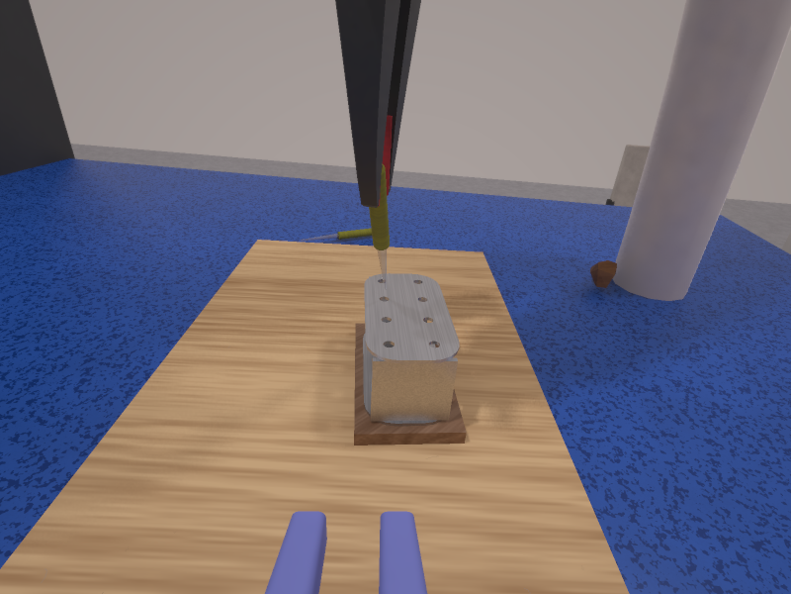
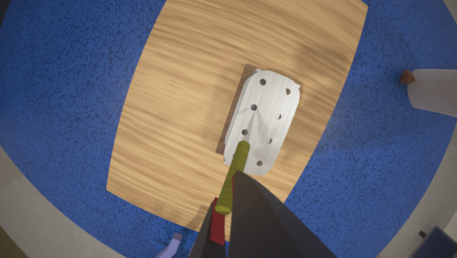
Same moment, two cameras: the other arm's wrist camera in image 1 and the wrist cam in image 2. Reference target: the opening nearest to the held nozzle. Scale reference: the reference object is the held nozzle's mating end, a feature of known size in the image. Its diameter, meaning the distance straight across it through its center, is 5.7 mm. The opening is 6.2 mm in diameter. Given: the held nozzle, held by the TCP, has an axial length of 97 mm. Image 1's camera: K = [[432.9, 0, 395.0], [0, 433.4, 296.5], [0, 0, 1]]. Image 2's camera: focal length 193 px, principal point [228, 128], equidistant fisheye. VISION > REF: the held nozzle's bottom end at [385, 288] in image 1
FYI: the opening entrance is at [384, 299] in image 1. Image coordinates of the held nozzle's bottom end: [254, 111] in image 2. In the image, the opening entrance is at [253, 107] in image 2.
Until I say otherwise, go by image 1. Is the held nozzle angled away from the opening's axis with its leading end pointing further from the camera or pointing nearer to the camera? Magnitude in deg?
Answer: 30° further
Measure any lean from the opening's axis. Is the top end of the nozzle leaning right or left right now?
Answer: Left
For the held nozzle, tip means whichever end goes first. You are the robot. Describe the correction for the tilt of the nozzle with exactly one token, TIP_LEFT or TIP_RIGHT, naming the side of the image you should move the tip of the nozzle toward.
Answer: TIP_LEFT
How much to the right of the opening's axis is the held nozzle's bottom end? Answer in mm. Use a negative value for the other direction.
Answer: 0
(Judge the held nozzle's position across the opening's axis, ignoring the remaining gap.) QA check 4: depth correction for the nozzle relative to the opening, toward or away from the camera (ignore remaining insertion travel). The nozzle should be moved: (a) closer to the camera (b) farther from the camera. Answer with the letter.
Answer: b
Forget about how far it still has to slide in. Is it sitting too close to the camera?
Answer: Yes
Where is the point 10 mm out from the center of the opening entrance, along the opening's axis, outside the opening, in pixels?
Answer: [384, 285]
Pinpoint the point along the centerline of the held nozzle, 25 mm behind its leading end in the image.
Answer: [383, 265]
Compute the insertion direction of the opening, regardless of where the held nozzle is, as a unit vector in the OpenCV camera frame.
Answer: [-0.06, 0.87, 0.48]
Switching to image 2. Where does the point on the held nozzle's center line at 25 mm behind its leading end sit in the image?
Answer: [249, 128]
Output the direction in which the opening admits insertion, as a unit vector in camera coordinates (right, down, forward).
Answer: [0.00, -0.21, 0.98]
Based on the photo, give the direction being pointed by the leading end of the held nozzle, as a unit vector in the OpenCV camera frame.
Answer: [0.27, -0.60, 0.76]
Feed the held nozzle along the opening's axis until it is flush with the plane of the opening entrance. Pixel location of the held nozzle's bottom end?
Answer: [253, 110]
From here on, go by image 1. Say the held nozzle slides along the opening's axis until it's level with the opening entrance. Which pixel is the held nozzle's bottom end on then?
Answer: [384, 301]
